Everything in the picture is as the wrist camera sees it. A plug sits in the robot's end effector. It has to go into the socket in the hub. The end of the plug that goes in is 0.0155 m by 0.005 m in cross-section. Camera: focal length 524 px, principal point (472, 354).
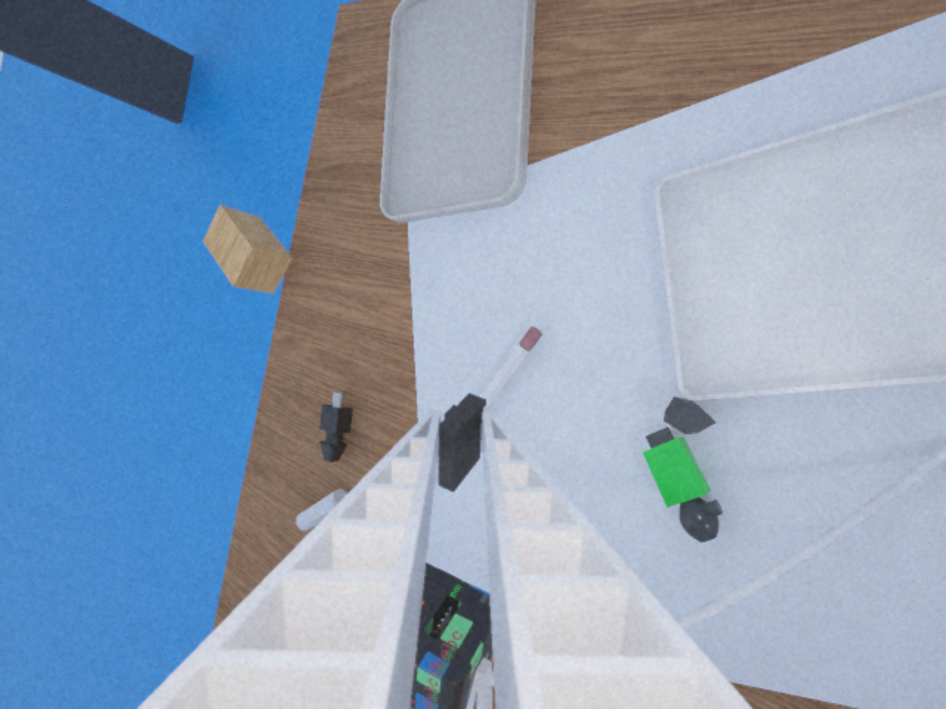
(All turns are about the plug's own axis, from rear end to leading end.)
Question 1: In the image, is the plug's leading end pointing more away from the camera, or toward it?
Away

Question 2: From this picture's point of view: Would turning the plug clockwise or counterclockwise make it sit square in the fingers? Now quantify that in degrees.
29° counterclockwise

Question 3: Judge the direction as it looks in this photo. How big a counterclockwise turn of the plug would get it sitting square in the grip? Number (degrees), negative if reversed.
29

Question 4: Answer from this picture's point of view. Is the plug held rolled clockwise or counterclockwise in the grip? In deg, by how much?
29° clockwise
